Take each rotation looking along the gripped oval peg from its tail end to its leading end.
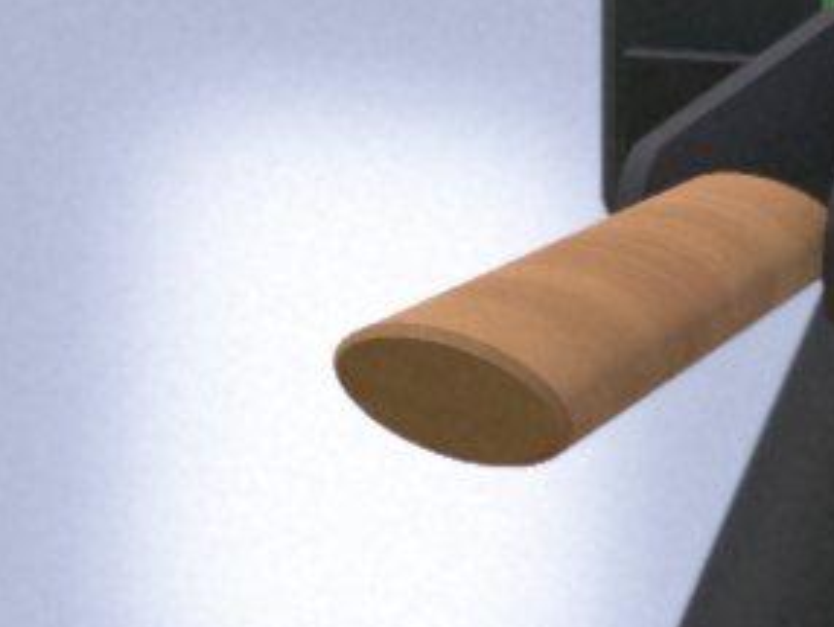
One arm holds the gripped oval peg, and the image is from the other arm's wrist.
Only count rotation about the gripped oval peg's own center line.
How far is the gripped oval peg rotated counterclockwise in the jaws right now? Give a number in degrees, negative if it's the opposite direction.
+11

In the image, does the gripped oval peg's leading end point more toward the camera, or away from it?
toward
